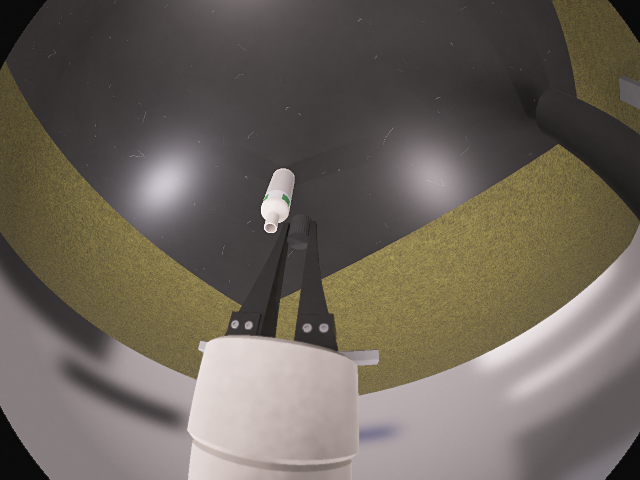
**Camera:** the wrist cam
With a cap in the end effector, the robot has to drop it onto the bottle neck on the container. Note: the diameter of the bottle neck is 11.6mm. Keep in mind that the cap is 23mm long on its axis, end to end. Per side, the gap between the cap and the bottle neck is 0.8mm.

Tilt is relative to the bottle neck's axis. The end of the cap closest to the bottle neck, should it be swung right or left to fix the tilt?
It should be swung left.
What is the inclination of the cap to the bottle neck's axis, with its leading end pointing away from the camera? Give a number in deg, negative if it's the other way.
-3
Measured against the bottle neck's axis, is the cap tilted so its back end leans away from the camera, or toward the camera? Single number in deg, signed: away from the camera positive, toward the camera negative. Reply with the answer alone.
+3
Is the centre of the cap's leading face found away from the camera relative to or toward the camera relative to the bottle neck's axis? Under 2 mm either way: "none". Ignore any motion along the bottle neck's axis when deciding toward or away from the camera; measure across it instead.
toward
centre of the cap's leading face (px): [302, 222]
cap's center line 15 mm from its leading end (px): [299, 234]
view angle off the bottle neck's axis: 39°
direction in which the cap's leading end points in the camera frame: [0.03, -0.67, 0.74]
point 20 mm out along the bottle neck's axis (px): [266, 243]
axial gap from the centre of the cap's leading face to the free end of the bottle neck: 4 mm
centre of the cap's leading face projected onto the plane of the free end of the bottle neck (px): [302, 219]
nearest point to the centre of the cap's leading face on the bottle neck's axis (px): [269, 231]
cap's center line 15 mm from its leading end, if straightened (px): [301, 234]
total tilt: 4°
